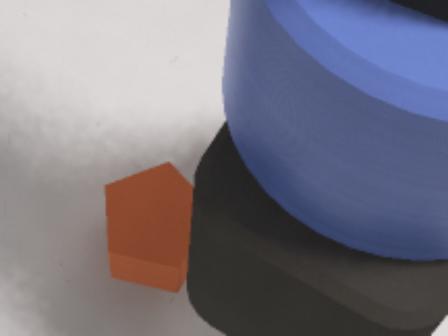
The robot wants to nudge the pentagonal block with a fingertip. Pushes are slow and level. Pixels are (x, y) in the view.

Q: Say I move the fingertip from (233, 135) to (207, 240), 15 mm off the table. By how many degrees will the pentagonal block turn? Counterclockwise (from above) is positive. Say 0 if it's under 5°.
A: -33
